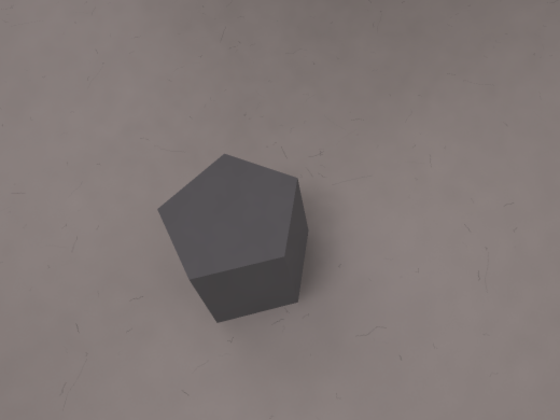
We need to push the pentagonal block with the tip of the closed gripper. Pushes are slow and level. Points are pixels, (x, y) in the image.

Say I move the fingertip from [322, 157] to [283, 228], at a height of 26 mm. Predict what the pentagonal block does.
It slides, and turns clockwise by about 20° (seen from above).
